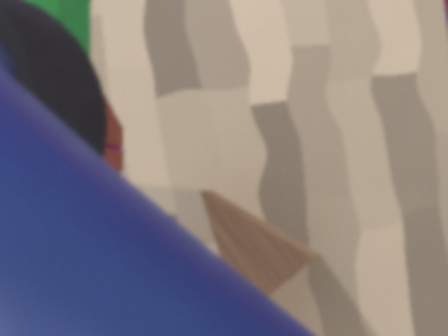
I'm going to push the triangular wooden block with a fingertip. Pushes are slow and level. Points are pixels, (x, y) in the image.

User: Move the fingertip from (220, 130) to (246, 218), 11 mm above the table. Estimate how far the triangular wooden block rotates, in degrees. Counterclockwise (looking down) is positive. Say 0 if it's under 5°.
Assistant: 30
